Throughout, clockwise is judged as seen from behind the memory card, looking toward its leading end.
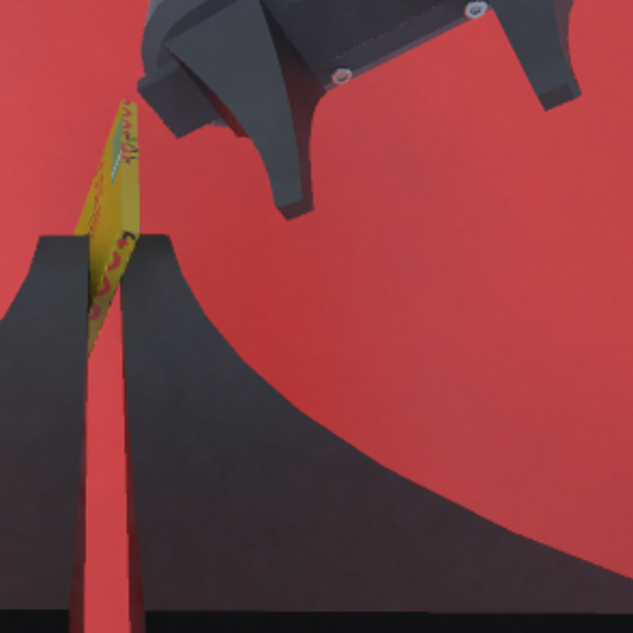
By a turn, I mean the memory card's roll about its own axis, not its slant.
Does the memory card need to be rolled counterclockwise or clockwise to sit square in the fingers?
Counterclockwise
